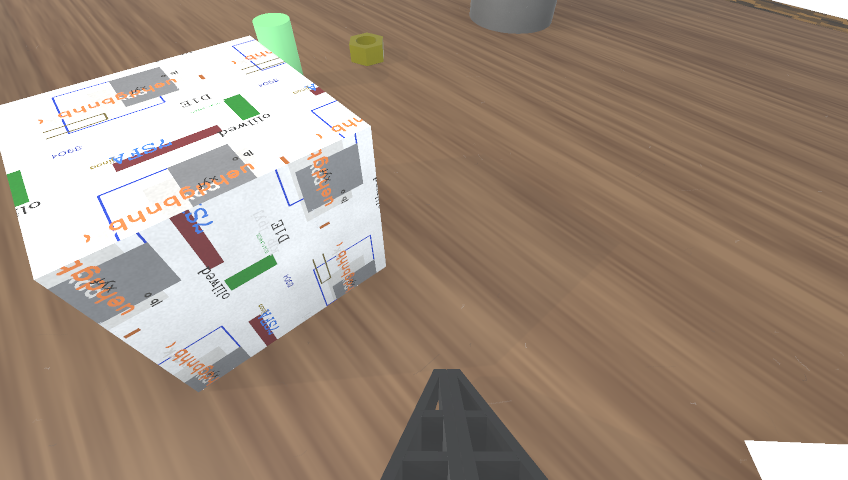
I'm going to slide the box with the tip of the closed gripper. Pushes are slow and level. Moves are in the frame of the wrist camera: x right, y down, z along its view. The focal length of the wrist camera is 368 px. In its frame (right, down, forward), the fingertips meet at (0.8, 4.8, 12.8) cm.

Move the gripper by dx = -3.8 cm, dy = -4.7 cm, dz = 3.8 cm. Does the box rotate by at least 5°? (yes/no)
yes

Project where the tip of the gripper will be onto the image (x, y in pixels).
(357, 242)
